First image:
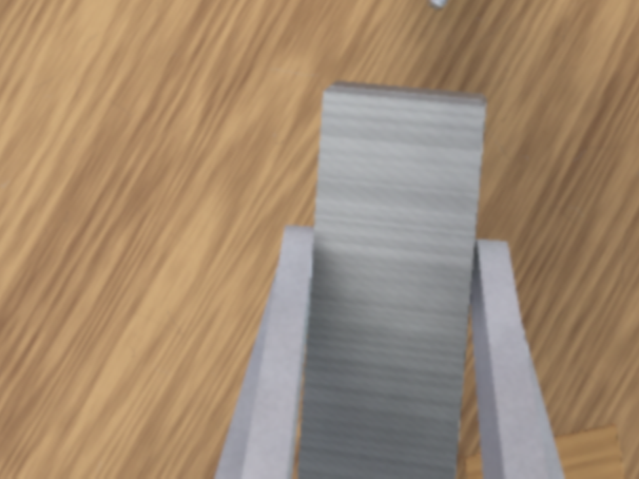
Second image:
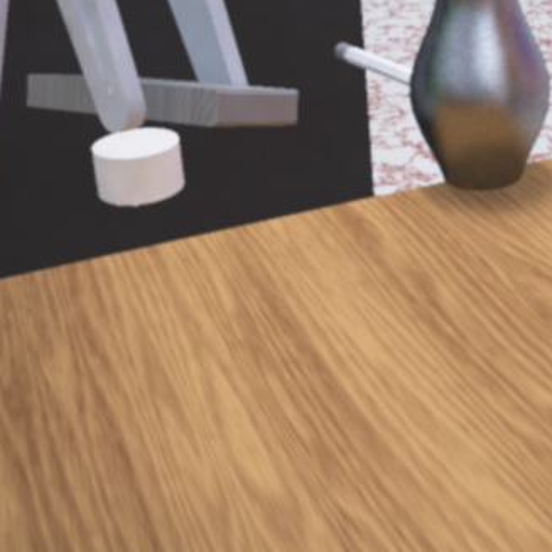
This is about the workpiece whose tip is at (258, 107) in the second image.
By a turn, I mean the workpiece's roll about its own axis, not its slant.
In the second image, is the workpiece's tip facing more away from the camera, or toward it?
Toward
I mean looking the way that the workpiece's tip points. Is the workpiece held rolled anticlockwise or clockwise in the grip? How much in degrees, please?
8 deg anticlockwise
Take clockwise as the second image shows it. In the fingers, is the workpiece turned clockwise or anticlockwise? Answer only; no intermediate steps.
Clockwise
